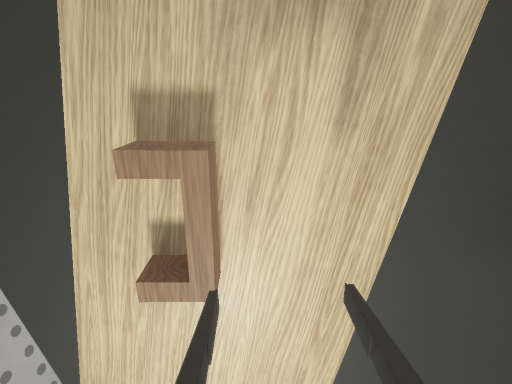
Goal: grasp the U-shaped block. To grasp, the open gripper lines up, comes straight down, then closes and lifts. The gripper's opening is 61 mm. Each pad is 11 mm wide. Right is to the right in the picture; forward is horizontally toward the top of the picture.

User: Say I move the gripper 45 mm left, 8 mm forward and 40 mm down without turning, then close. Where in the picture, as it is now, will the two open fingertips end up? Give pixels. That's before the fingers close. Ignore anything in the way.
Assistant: (152, 241) and (251, 237)

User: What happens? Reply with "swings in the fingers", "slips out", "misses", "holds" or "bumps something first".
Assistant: holds
